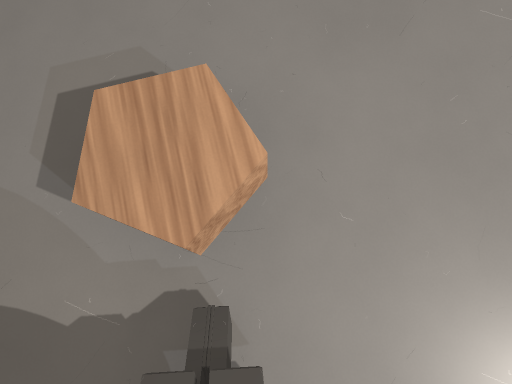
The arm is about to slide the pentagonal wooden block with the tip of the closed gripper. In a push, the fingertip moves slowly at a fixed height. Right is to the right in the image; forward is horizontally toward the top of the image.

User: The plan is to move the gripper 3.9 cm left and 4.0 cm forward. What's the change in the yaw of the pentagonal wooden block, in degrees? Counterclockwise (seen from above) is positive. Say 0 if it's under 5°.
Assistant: -15
